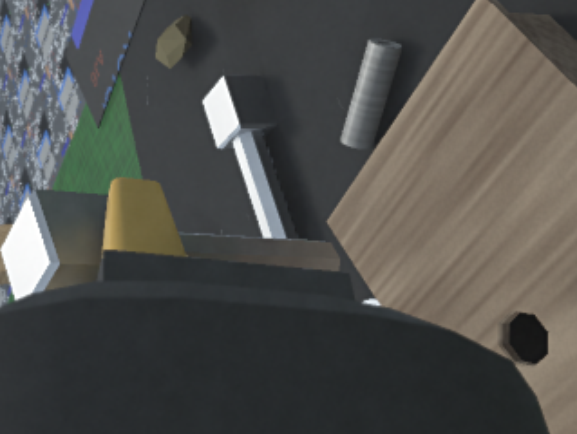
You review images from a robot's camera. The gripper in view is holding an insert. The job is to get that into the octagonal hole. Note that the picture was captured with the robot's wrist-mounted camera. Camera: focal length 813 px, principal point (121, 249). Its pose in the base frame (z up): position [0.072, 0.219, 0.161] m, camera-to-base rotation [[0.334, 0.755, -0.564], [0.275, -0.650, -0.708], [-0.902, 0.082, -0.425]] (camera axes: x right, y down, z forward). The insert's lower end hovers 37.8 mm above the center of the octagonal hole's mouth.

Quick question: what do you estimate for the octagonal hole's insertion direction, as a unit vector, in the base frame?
[0.00, 0.00, -1.00]
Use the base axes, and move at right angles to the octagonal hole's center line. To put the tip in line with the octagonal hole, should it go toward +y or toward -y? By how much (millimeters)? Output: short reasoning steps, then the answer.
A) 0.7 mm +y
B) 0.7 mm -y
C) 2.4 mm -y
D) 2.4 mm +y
Move toward the bottom of the picture ≈ 20.0 mm, along [0.86, -0.51, 0.00]
Move away from the viewer ≈ -11.1 mm, along [-0.51, -0.86, 0.00]
y: 20.0 × -0.51 + -11.1 × -0.86 = -0.7 mm
Final answer: B
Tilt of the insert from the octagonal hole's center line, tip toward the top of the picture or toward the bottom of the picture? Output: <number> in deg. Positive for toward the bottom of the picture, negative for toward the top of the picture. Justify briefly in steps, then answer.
Tip at (322, 266)
50 mm back along its center line: (103, 258)
If it were straight, that would be at (89, 292)
The difference has a component of 28.8 px toward the top of the picture
At about 5.92 px/mm, that's 28.8 / 5.92 = 4.9 mm
Its tail end leans asin(4.9 / 50) = 6° that way, so its tip points toward the bottom of the picture
Final answer: 6
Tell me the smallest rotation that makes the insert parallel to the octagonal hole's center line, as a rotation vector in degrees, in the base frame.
[9, 1, 0]
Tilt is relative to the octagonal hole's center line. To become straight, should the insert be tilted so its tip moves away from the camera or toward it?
It should be tilted so its tip moves toward the camera.
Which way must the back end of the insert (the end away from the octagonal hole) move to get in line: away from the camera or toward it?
Away from the camera
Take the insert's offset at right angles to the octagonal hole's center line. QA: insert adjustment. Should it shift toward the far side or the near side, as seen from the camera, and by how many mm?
Near side, 11.1 mm
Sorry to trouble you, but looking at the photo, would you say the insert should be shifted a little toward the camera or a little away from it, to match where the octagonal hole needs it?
toward
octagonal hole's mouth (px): (522, 338)
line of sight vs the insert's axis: 45°
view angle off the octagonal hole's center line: 40°
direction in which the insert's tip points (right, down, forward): [0.85, 0.04, 0.52]
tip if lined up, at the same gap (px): (379, 365)
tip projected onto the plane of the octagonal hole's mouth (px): (460, 250)
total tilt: 9°
